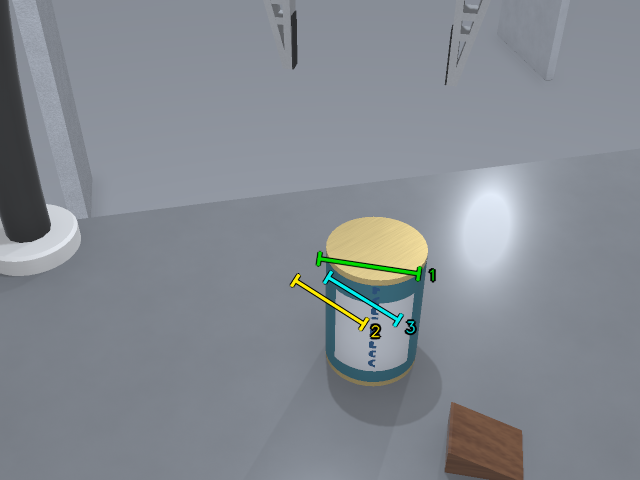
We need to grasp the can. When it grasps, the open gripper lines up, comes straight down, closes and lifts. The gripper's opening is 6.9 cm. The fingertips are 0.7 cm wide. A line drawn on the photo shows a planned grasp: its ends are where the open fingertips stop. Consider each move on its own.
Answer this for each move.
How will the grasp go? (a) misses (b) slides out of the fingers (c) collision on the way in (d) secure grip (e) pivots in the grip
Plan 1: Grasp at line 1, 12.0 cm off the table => a
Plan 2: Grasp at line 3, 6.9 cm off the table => c
